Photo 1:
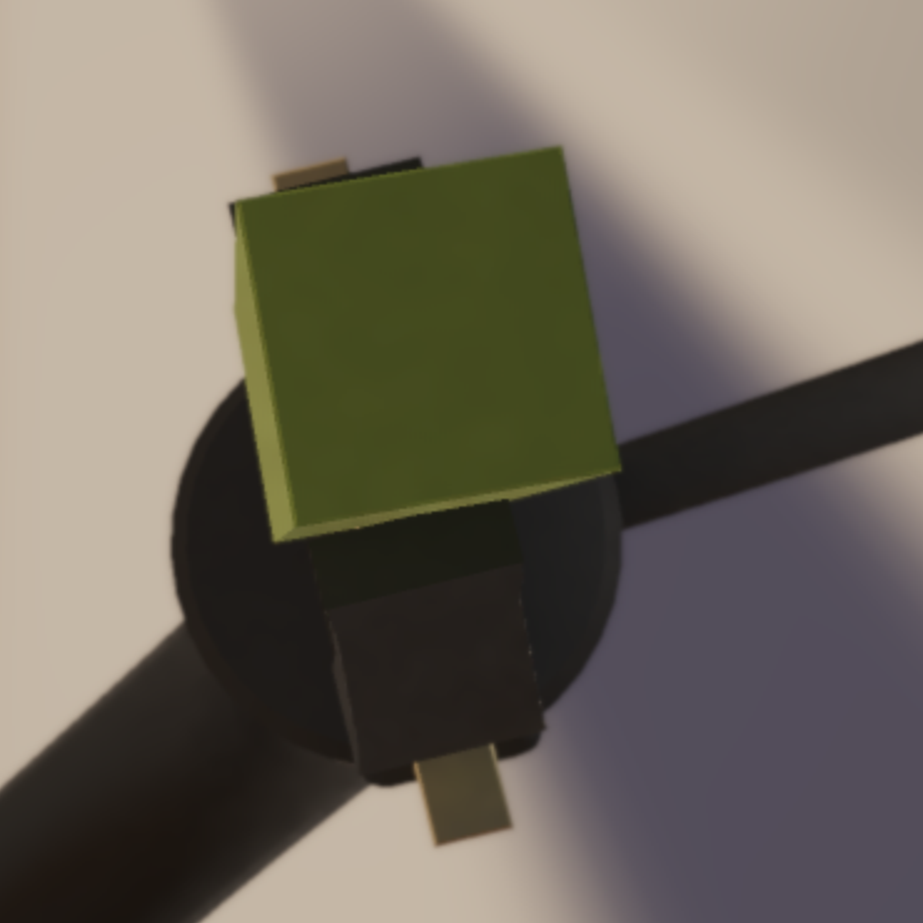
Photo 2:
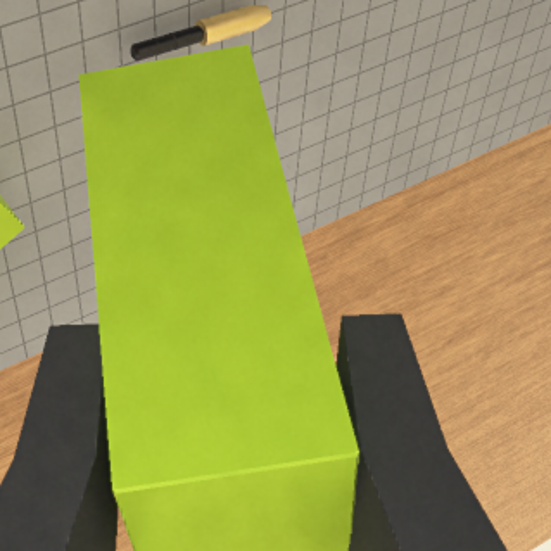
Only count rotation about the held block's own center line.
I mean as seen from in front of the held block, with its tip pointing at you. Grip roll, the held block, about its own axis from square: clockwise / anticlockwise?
Clockwise
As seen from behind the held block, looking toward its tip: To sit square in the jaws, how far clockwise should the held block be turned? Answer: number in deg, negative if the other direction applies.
+3
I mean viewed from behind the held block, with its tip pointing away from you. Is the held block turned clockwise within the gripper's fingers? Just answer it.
No
